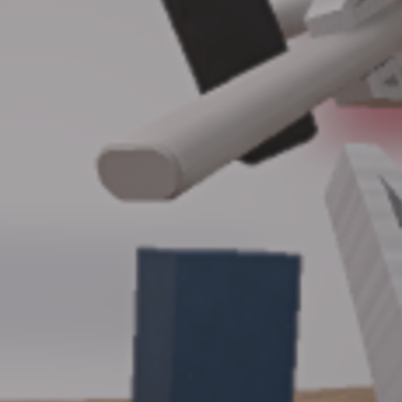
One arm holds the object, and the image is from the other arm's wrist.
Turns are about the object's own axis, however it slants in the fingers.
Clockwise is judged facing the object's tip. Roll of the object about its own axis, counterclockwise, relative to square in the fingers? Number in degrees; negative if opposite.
-8
